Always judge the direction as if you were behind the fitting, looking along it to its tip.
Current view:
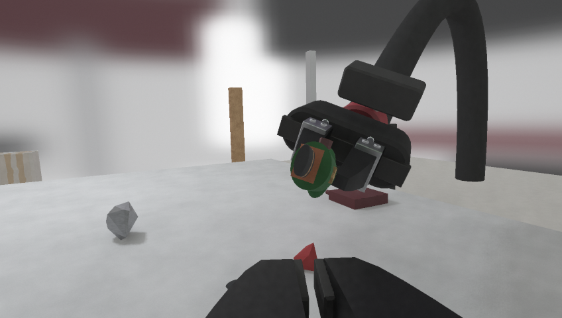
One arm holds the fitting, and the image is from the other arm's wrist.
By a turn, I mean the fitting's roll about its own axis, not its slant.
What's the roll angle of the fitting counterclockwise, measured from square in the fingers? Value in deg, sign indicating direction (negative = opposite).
-5

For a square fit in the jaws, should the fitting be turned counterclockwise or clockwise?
Counterclockwise
